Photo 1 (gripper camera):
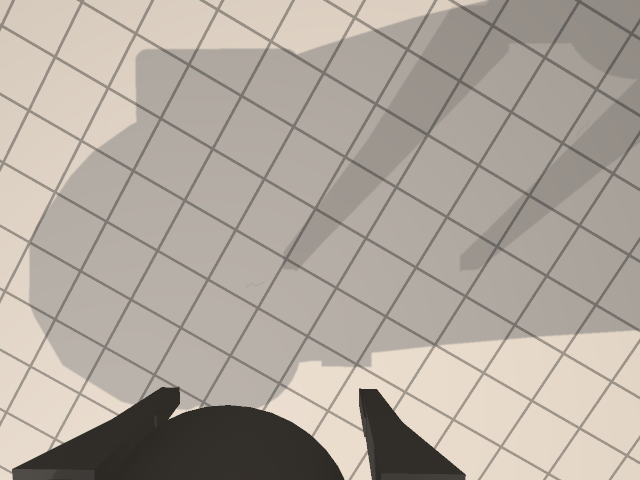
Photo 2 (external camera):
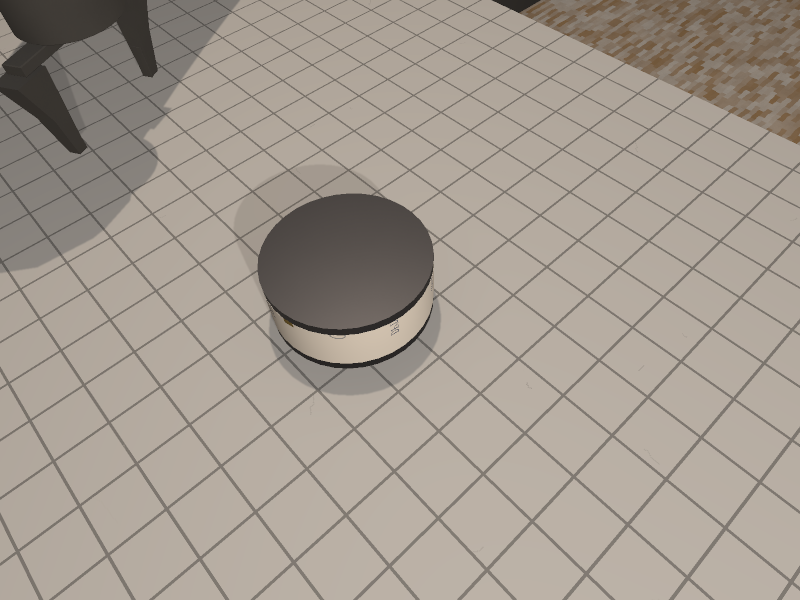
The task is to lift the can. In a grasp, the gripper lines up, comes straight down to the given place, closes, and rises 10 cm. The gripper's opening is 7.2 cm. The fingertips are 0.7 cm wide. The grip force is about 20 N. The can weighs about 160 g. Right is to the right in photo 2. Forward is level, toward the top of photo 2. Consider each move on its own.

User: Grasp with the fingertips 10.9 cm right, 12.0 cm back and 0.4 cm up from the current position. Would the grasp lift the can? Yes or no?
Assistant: No

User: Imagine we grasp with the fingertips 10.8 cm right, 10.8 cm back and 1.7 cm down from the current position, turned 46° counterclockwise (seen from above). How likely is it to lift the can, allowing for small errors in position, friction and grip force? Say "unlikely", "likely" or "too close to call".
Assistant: unlikely

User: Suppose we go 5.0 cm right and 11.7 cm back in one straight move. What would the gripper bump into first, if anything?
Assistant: Nothing

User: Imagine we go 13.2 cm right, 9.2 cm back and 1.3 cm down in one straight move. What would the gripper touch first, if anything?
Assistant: The can

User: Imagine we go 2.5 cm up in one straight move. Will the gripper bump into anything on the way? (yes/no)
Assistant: no
